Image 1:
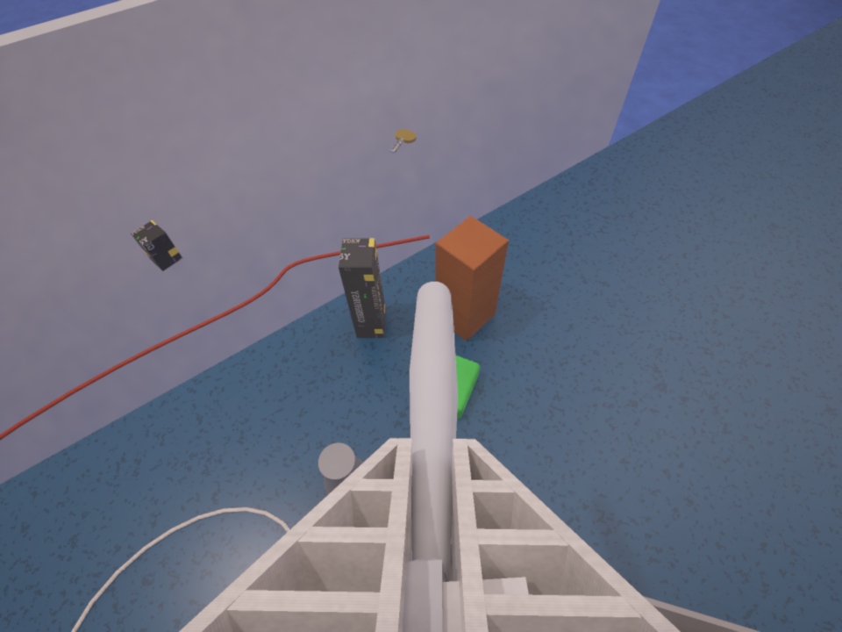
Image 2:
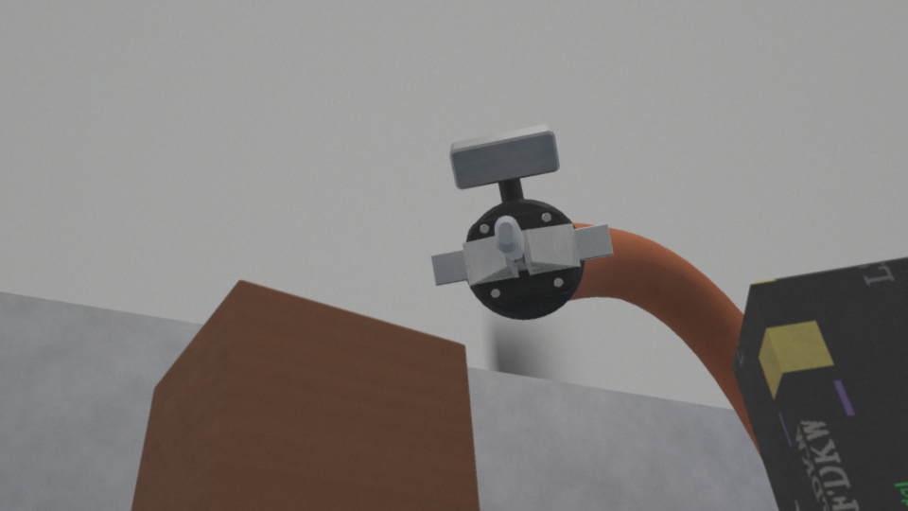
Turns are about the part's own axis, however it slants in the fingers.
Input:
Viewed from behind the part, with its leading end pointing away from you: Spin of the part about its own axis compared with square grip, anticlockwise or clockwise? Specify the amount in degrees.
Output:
7.4 deg anticlockwise

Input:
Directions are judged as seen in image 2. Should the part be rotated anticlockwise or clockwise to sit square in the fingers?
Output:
anticlockwise
